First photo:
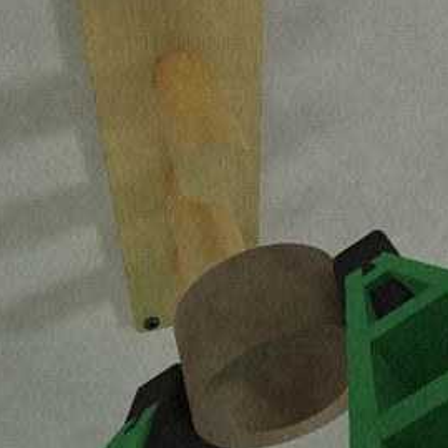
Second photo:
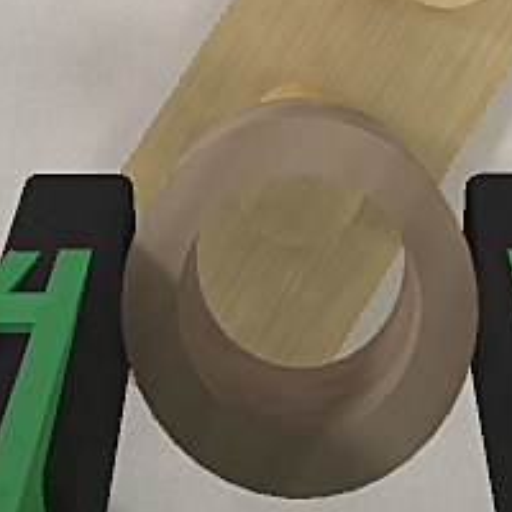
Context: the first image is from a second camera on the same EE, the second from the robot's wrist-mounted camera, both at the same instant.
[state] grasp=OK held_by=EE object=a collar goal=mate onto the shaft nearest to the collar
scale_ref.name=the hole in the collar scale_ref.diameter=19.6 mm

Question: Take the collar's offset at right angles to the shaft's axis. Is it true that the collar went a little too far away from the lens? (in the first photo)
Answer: No
